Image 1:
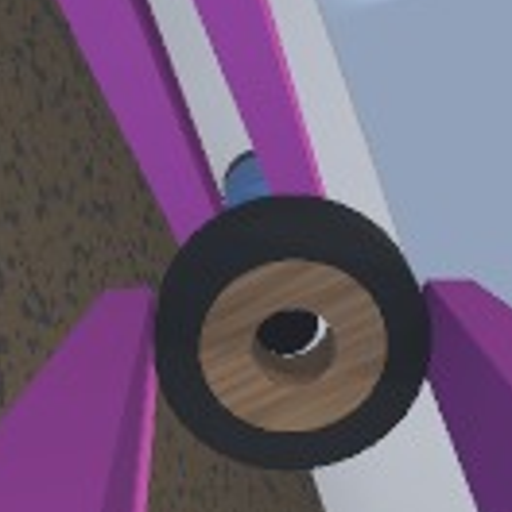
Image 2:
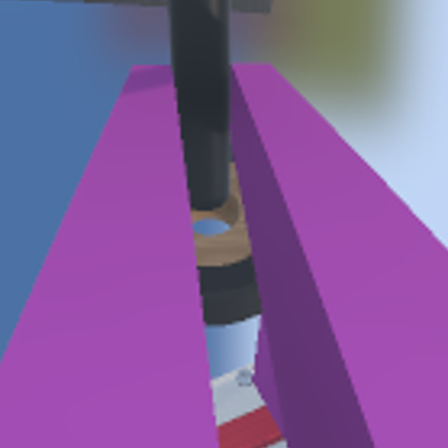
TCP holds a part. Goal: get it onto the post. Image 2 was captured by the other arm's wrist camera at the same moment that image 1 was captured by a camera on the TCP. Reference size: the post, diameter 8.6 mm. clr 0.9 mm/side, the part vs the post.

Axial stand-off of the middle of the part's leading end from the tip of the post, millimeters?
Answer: 3 mm
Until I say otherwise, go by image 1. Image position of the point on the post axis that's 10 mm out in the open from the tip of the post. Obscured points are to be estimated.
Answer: (291, 351)
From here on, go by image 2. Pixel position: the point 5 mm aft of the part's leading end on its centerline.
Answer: (209, 226)
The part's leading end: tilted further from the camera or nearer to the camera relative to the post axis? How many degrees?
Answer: 1.8° nearer
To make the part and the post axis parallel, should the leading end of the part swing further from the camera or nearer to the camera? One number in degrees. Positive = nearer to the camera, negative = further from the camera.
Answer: -1.8
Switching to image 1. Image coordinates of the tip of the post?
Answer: (286, 324)
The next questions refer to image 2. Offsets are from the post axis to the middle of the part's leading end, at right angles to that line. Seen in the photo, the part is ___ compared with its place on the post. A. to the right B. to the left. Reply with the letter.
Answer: A
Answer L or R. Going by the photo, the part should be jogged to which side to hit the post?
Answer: L
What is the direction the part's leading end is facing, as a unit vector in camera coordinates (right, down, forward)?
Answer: [-0.03, -0.66, -0.75]
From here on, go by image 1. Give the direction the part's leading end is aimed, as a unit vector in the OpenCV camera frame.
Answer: [-0.03, -0.38, 0.92]
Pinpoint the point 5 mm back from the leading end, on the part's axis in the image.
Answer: (290, 333)
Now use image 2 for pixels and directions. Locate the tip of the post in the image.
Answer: (204, 191)
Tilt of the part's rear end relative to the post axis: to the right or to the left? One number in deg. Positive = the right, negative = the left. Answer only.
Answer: -0.8
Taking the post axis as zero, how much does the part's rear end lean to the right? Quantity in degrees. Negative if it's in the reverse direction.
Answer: -0.8
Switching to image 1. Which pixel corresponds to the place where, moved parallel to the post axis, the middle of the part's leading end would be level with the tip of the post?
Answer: (286, 311)
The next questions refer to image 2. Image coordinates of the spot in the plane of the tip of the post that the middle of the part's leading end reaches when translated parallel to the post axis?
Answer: (209, 198)
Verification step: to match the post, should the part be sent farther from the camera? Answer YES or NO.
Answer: YES
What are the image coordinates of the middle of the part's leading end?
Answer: (209, 209)
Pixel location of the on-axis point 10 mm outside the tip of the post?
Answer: (205, 226)
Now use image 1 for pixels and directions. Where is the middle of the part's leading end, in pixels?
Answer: (288, 318)
